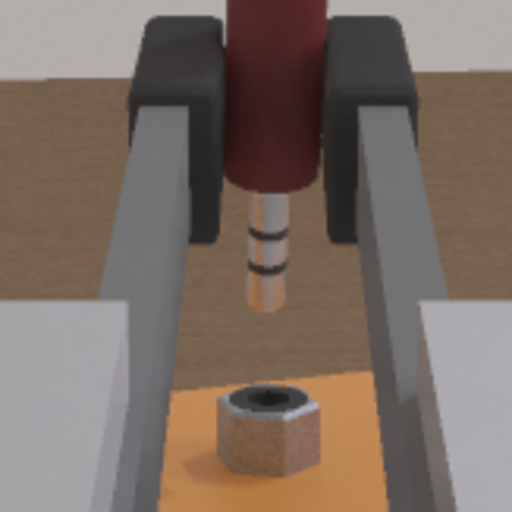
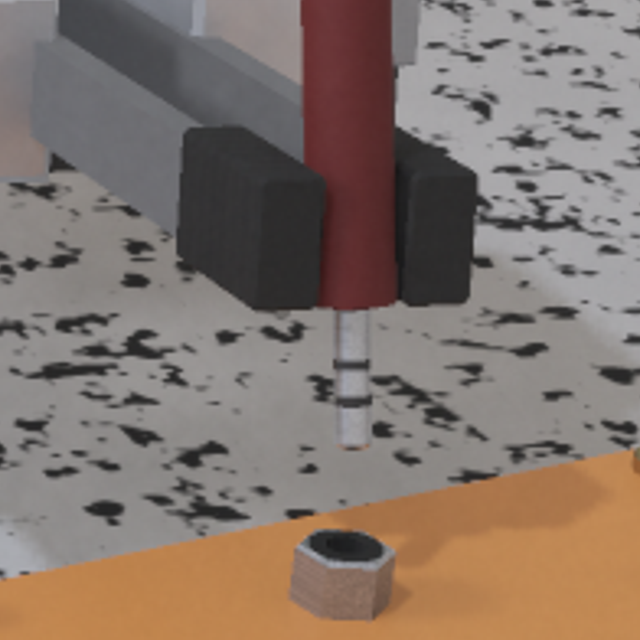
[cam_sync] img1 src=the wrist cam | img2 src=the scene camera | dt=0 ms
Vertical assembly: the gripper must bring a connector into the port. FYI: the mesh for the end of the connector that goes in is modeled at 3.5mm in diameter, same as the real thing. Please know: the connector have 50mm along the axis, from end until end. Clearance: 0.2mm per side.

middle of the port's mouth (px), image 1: (268, 398)
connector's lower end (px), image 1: (265, 305)
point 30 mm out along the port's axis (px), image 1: (268, 82)
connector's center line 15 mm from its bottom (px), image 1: (271, 160)
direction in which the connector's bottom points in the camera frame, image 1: [-0.03, 0.91, 0.41]
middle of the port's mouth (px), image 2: (346, 546)
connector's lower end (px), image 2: (353, 448)
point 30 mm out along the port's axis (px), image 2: (382, 255)
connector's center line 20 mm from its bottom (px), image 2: (350, 240)
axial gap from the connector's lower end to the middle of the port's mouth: 9.5 mm
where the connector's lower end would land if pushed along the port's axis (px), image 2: (342, 539)
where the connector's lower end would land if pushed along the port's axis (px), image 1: (265, 405)
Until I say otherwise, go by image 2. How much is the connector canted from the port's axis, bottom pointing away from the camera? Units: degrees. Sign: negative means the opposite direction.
-13
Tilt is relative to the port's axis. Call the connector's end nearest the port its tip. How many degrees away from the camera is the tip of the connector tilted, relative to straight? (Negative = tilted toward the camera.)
-13°
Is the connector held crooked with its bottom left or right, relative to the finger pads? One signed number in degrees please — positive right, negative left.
2
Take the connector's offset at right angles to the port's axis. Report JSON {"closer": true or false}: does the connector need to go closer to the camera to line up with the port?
{"closer": true}
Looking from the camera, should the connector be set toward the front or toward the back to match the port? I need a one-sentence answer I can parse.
It should be set toward the front.
